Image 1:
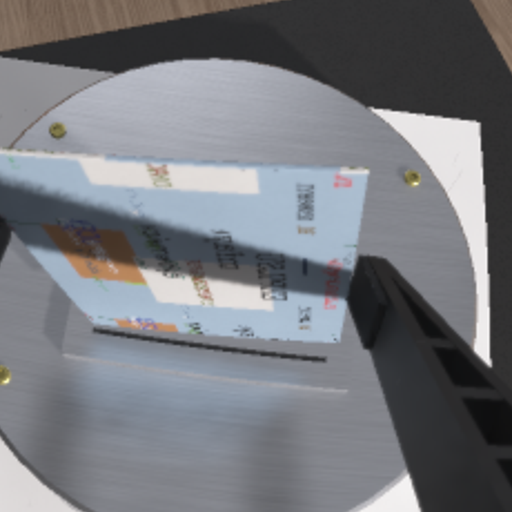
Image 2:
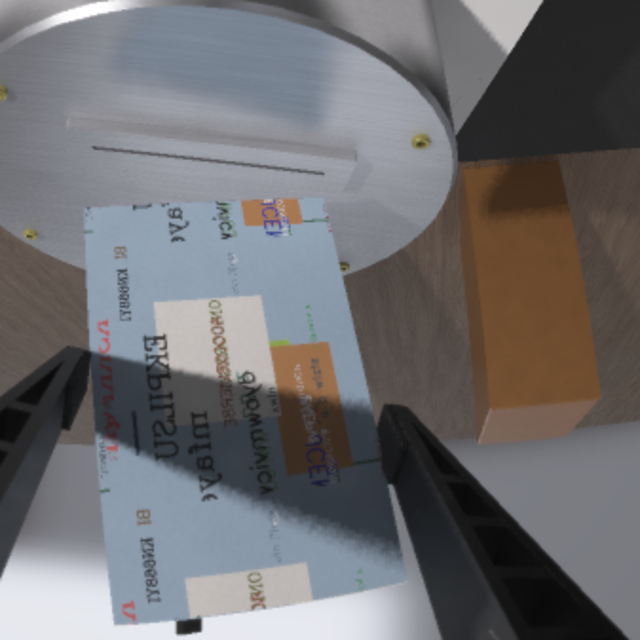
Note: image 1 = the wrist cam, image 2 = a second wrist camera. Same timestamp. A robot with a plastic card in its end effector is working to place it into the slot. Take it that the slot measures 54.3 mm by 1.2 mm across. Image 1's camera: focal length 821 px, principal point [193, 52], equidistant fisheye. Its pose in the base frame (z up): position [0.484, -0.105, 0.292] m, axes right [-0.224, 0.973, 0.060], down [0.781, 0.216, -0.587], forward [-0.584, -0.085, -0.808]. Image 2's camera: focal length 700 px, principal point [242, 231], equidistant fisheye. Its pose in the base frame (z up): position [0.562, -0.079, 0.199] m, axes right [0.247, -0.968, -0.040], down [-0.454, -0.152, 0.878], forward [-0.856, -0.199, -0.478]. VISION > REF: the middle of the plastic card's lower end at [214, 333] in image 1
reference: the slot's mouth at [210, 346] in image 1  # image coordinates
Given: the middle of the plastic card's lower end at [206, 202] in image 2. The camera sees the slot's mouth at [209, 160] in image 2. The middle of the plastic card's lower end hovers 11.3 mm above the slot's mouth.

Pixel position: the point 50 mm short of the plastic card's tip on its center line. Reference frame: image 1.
[183, 257]

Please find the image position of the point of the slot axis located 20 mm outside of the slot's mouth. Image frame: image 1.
[217, 321]

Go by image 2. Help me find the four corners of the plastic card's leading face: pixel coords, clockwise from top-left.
[90, 206], [317, 196], [316, 198], [90, 208]

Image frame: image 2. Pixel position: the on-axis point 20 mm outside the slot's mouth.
[203, 237]

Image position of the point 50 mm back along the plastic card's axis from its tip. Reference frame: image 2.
[237, 422]

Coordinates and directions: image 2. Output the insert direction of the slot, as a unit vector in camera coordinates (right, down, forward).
[0.04, -0.88, 0.48]

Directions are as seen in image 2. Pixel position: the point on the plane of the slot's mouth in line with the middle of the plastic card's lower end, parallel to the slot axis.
[209, 160]

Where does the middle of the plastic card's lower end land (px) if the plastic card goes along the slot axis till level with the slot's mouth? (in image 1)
[210, 347]

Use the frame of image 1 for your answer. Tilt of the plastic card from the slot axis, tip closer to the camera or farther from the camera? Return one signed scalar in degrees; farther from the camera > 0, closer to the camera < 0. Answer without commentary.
5

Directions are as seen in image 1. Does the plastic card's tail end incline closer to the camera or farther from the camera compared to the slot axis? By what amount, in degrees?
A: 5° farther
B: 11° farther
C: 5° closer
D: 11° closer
C

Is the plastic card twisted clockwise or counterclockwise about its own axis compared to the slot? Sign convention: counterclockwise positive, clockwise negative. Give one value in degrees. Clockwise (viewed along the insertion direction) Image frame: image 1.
0

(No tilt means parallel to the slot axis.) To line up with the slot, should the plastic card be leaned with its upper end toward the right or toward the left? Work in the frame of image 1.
Its upper end should be leaned toward the right.

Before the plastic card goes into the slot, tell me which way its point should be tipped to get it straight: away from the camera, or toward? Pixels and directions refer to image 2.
Toward

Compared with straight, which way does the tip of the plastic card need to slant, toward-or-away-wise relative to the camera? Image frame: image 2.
Toward the camera
